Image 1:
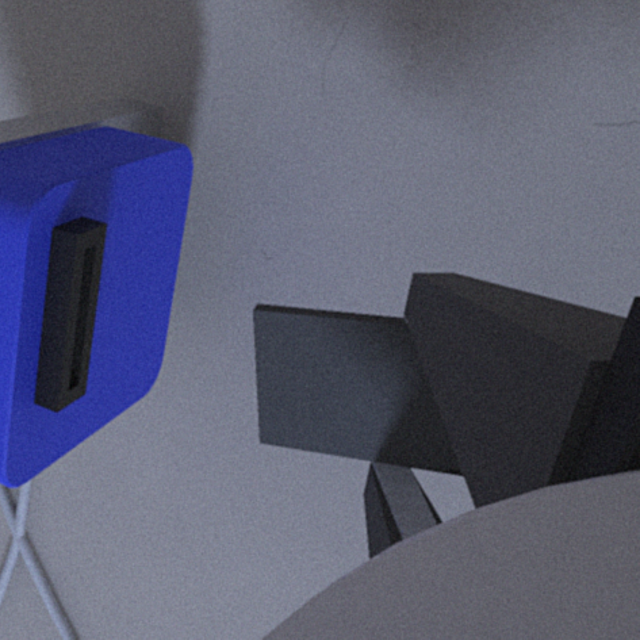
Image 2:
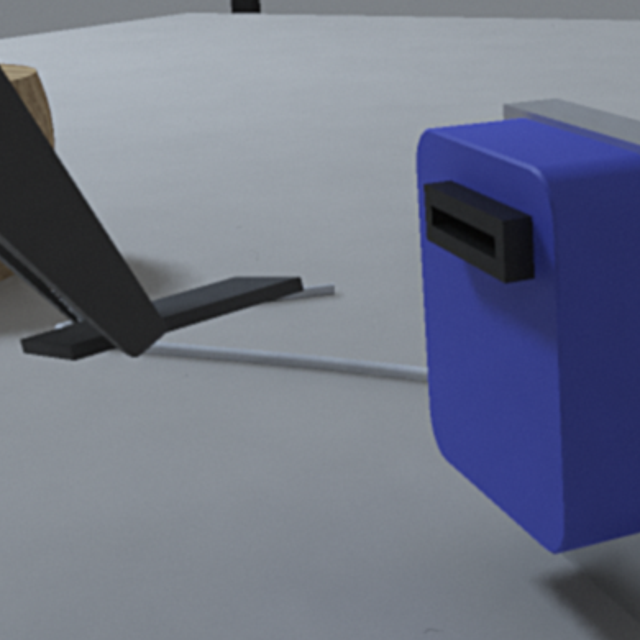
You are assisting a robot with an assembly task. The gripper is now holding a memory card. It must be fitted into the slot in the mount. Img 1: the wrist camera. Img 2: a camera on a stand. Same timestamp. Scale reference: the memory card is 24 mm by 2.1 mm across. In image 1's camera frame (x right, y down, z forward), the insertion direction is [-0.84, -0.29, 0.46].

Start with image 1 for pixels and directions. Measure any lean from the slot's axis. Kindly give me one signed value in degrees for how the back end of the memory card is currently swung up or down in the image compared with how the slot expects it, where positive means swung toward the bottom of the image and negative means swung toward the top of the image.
-11°
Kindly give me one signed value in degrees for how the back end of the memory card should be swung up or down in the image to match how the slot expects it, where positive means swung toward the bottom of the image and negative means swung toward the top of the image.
+11°
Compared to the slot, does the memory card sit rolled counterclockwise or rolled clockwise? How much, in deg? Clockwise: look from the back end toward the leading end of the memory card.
11 degrees counterclockwise
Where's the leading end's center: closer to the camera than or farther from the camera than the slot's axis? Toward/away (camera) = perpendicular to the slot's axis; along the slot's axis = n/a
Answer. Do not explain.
Farther
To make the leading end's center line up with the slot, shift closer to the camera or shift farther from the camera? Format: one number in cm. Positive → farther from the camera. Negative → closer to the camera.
-0.39
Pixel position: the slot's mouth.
(81, 319)
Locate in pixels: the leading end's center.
(257, 375)
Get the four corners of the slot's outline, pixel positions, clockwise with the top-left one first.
(85, 249), (96, 244), (78, 384), (68, 391)
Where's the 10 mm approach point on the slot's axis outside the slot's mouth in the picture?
(135, 338)
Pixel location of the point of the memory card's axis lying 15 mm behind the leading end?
(358, 388)
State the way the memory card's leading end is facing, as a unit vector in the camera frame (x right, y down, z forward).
[-0.89, -0.10, 0.45]
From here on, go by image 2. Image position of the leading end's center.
(268, 283)
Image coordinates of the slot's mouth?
(461, 230)
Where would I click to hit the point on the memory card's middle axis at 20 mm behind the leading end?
(133, 323)
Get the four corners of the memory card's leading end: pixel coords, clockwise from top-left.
(235, 276), (301, 275), (305, 290), (238, 290)
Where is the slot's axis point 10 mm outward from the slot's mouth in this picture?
(399, 240)
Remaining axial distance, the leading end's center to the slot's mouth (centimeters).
2.96 cm
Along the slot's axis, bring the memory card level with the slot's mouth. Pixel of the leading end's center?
(460, 254)
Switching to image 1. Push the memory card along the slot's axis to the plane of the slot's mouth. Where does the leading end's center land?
(93, 319)
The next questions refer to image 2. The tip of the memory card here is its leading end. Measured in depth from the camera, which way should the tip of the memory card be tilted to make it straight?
Toward the camera
